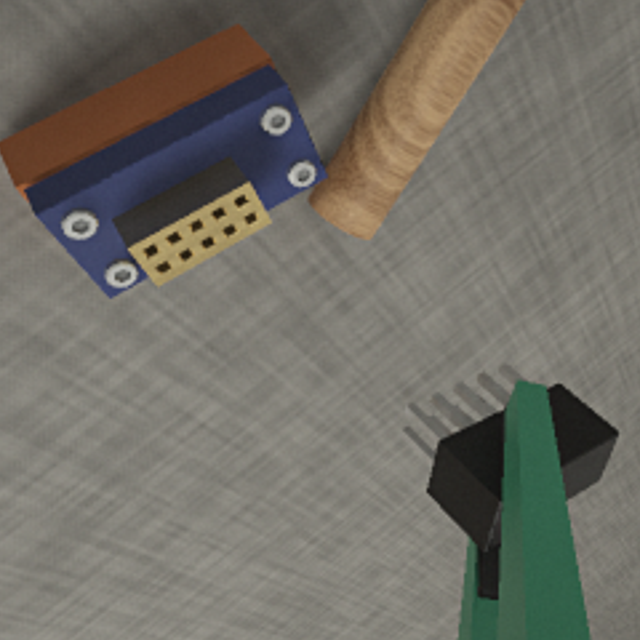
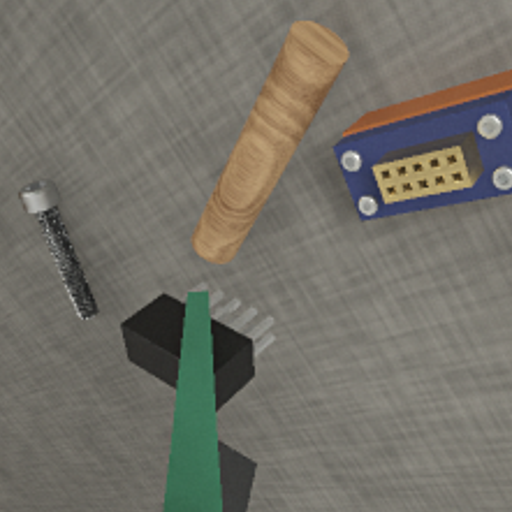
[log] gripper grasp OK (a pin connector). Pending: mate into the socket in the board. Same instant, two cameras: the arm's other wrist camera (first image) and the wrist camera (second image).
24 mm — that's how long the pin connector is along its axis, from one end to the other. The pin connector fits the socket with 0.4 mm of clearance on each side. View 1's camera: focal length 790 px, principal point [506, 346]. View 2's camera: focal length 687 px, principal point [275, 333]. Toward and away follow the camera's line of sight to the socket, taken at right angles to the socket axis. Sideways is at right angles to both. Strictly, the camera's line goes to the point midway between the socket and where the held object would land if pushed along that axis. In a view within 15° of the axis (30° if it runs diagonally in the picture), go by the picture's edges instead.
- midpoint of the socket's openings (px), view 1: [203, 235]
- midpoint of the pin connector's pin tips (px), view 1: [455, 397]
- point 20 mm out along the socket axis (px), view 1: [239, 291]
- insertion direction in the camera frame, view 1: [-0.56, -0.62, 0.55]
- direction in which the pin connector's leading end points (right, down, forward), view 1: [-0.67, -0.56, 0.49]
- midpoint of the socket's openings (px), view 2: [420, 176]
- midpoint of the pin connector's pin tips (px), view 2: [237, 310]
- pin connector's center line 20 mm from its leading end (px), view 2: [178, 358]
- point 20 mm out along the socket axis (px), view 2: [392, 207]
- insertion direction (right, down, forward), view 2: [0.50, -0.56, 0.65]
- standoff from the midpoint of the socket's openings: 68 mm
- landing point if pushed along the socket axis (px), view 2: [360, 187]
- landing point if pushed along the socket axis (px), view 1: [288, 189]
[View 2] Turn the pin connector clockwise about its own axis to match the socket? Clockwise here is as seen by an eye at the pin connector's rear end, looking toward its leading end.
no
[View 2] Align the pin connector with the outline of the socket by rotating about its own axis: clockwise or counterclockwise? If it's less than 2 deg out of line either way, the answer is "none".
counterclockwise
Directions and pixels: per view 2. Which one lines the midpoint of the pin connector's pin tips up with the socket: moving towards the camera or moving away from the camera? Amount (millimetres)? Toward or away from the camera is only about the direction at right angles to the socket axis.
towards, 17 mm
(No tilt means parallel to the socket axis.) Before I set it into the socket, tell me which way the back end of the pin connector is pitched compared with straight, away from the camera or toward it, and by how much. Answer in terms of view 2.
Away from the camera by 6.0°
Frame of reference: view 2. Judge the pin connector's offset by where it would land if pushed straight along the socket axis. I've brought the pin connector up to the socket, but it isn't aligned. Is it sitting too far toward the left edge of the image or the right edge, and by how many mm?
The left edge, 10 mm
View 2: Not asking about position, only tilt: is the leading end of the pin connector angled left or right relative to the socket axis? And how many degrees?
right, 5.2 deg
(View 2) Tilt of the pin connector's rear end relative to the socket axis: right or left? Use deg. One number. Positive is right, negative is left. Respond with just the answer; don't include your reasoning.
-5.2
